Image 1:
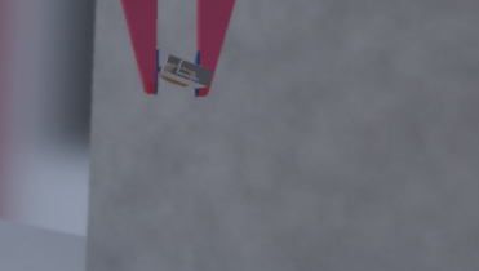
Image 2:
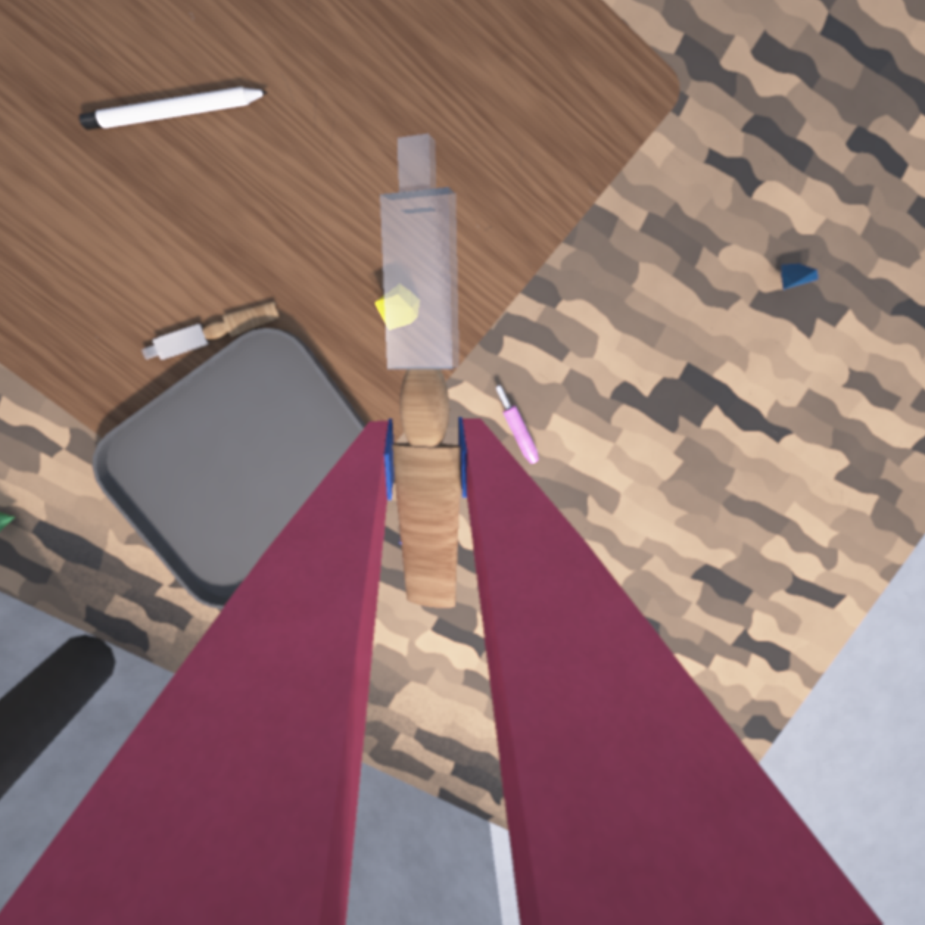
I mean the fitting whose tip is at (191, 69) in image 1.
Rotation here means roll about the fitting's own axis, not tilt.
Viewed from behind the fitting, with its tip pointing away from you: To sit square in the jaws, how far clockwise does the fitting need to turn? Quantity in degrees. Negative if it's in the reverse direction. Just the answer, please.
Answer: +19
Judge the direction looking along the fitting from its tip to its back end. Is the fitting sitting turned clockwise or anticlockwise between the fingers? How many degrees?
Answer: clockwise, 19 degrees
